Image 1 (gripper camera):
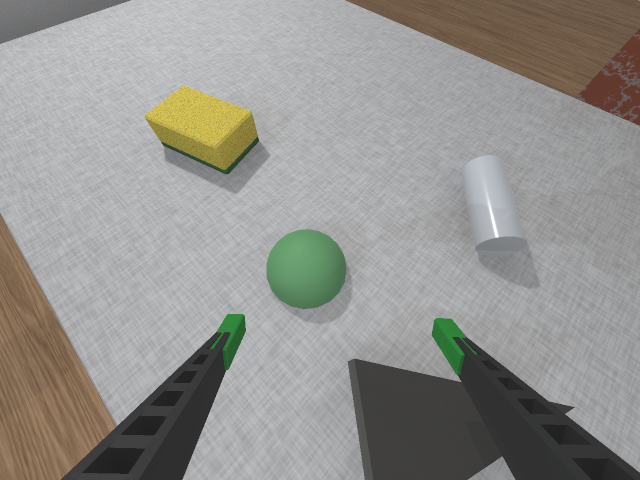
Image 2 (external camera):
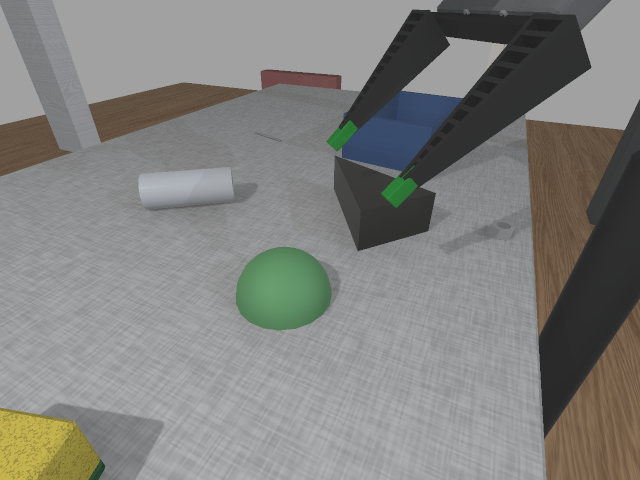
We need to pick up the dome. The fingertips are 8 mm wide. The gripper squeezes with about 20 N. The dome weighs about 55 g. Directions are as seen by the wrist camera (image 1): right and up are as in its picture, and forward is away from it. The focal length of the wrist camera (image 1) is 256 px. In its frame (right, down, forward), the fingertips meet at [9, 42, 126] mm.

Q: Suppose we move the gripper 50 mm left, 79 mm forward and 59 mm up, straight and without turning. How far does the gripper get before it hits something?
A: All the way

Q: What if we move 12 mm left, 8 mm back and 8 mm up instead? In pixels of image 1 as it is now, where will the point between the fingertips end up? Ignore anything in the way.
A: [314, 313]

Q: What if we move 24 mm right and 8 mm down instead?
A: [387, 342]
